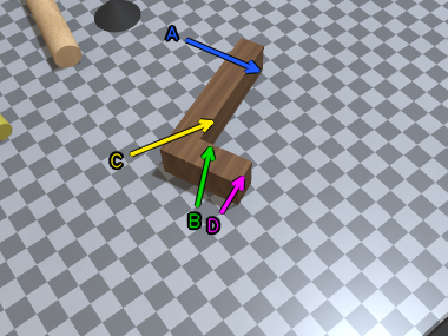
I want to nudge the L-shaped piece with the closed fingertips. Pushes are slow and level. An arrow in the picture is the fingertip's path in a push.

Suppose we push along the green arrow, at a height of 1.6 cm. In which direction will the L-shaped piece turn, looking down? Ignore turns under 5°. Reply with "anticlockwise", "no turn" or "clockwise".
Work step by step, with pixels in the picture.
The push goes from [197, 205] to [210, 148].
In the picture, it goes mostly up.
The center of mass is at [216, 121].
The push's line passes through the center of mass.
Pushing up, through the center of mass, slides it with almost no turn.
Answer: no turn
